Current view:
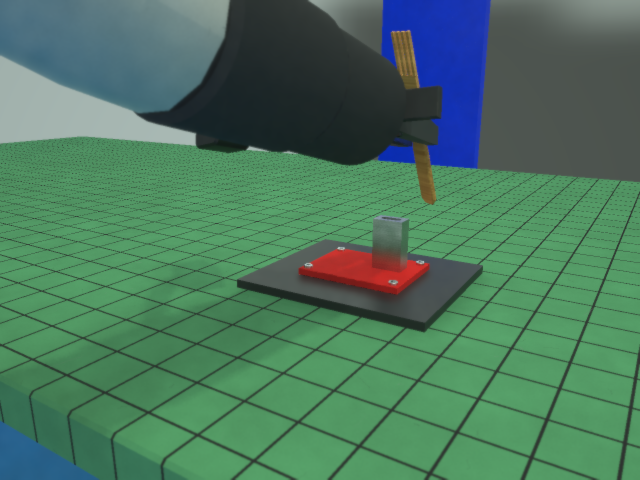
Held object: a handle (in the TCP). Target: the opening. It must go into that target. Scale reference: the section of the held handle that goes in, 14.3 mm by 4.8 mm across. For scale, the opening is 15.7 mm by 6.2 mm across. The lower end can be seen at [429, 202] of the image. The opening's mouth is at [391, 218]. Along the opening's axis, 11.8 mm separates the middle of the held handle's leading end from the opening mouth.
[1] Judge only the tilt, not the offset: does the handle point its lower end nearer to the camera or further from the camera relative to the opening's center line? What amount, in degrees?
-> 13 deg further
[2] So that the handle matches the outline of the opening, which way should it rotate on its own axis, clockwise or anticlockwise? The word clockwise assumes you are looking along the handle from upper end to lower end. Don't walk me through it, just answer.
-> Anticlockwise
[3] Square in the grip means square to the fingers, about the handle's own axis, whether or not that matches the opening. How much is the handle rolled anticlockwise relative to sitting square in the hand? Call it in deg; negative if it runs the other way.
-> -31
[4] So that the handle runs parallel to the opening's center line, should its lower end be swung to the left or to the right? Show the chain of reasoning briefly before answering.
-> Lower end at [429, 202]
50 mm back along its center line: [418, 137]
If it were straight, that would be at [433, 132]
The difference has a component of 15.3 px to the left
At about 1.46 px/mm, that's 15.3 / 1.46 = 10.5 mm
Its upper end leans asin(10.5 / 50) = 12° that way, so its lower end points to the right
=> Left
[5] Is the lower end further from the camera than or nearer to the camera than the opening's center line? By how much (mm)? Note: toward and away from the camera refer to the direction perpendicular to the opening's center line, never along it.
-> Unclear from this view: somewhere between 1.0 mm further and 15.0 mm further. A closer look or another angle would help.
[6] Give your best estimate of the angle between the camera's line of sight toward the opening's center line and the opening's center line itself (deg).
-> 76
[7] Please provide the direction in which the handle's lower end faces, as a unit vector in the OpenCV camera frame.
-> [0.24, 0.87, 0.44]
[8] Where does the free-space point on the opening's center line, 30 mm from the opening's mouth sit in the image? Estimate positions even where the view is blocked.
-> [392, 178]
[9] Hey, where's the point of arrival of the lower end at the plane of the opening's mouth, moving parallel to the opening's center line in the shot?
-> [428, 218]
